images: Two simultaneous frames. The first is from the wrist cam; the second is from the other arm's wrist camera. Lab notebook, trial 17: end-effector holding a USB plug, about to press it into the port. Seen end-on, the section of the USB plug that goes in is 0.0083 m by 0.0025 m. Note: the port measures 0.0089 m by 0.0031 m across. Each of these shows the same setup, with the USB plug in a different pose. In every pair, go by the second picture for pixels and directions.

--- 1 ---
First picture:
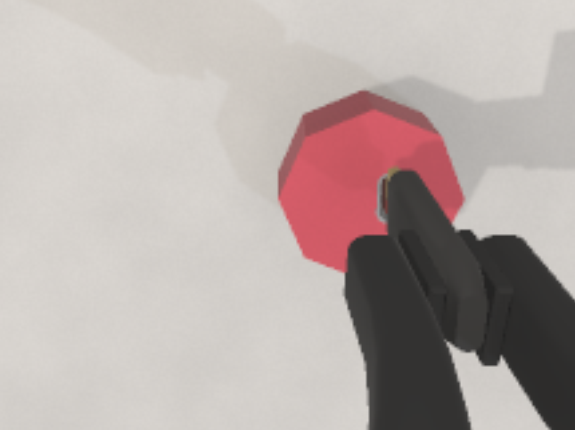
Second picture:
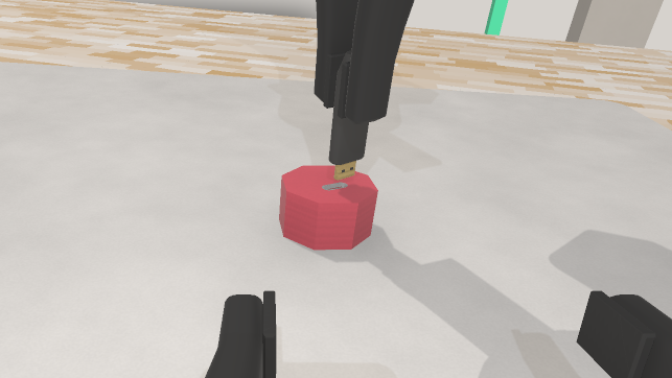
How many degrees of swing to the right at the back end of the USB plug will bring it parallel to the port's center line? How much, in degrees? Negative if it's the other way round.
1
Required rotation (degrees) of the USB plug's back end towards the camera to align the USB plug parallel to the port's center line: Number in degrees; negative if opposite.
-7
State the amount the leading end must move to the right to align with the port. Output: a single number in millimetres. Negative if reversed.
-2.8
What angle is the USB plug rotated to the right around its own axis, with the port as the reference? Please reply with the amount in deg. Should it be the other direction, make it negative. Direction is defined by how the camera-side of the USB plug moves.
1

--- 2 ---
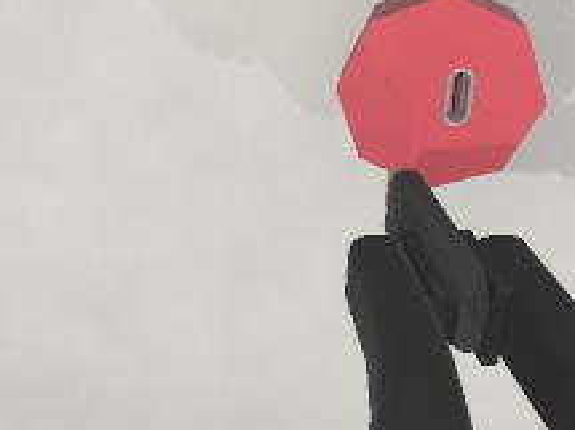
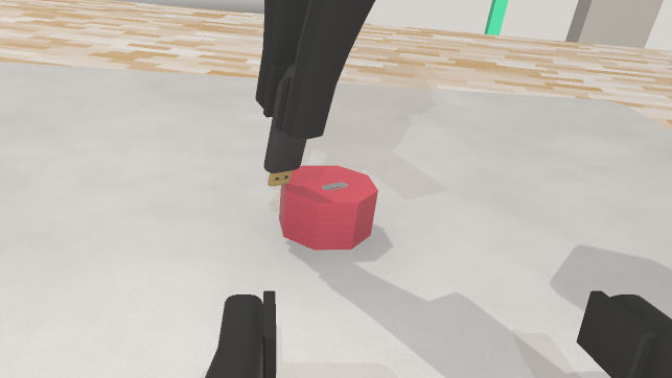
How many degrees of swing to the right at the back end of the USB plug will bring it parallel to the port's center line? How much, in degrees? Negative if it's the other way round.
-8
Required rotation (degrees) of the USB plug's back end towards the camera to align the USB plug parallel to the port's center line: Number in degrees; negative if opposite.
-12
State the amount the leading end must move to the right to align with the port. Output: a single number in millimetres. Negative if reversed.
19.7
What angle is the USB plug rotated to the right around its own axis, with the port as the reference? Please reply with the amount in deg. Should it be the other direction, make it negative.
-1

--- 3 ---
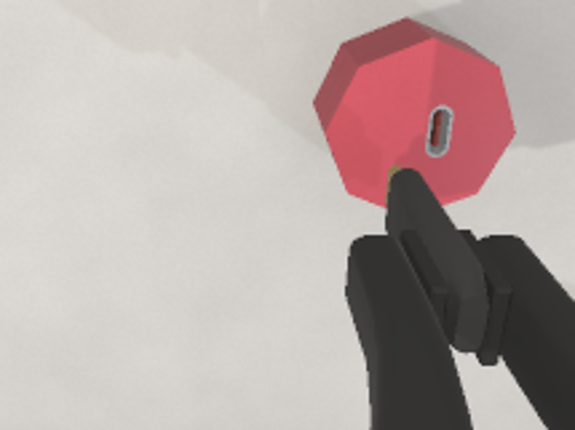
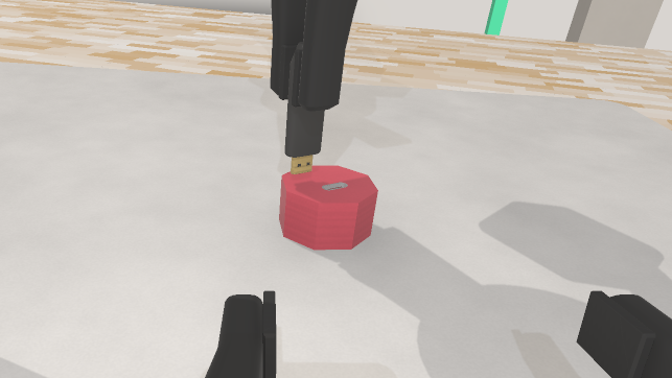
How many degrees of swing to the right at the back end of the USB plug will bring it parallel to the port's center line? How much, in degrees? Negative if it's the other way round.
0
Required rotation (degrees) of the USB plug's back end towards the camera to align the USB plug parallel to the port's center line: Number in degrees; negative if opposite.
0
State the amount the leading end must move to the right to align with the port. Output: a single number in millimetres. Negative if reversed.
12.3
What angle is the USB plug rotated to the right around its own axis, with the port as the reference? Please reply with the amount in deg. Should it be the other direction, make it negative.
0

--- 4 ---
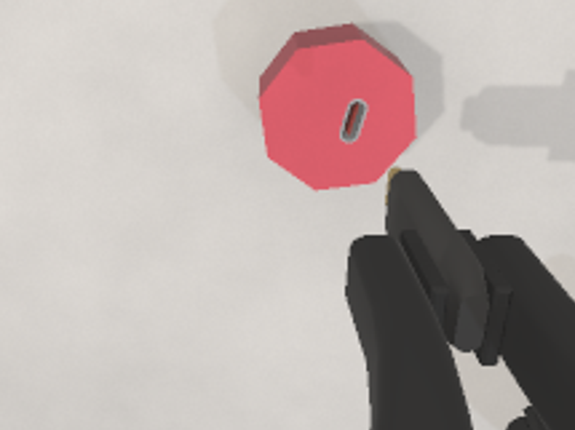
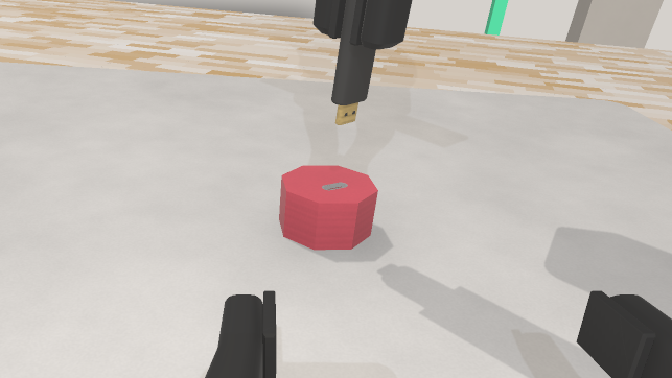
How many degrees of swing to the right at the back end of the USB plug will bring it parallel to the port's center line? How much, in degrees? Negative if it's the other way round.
-3
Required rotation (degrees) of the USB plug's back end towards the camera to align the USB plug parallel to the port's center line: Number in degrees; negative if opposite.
-3
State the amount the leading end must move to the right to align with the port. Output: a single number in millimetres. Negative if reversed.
-0.8
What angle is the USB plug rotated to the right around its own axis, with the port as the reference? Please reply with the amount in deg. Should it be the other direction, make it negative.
13

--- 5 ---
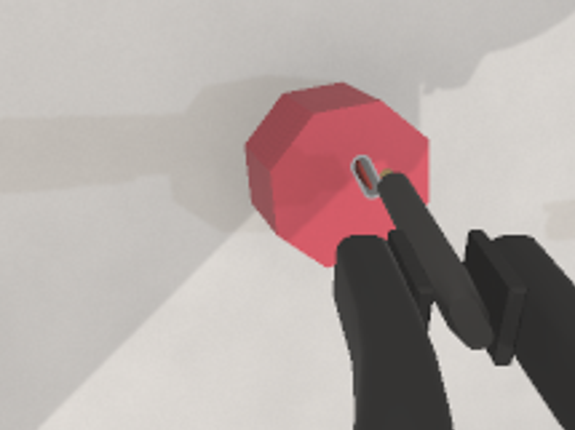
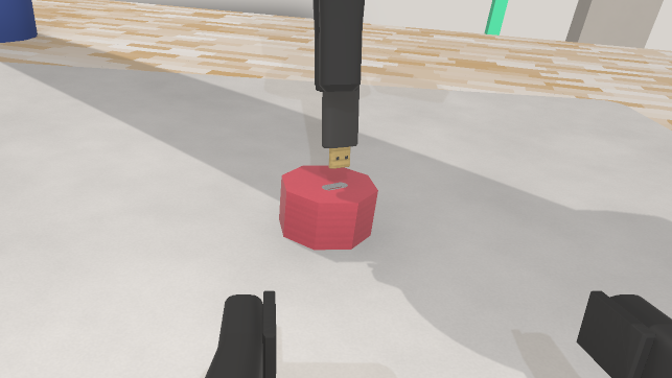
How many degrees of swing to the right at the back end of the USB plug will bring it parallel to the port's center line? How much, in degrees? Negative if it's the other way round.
6
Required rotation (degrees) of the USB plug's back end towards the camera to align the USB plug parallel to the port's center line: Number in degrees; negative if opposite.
13
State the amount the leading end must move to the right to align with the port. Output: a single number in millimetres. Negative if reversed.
-0.8
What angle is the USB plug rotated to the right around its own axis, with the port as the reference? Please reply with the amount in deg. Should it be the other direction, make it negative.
1
